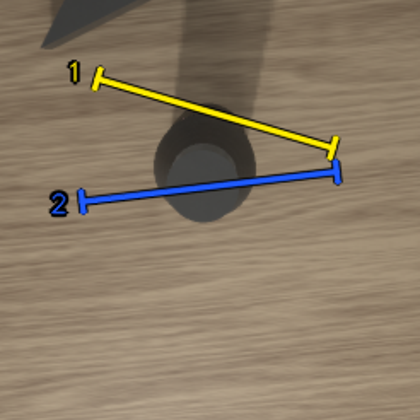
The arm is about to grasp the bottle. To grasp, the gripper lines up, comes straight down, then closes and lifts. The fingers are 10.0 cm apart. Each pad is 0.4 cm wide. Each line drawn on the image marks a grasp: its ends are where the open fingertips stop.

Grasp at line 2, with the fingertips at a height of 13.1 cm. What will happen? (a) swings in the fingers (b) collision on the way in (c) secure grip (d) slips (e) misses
c
